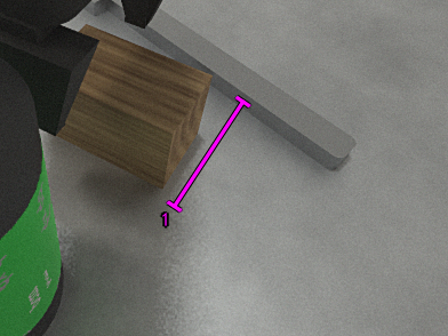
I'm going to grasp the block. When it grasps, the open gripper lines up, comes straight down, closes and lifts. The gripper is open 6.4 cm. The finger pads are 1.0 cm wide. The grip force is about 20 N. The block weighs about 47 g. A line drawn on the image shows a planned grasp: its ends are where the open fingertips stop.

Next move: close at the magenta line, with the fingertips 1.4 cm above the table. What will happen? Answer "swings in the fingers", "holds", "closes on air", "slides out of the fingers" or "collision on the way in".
slides out of the fingers
